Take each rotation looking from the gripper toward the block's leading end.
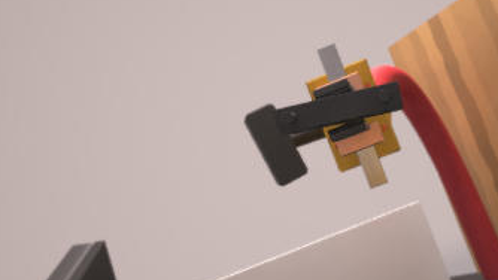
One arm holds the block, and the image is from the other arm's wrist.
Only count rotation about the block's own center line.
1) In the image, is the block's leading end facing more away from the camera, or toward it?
toward
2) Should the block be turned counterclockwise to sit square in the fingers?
no
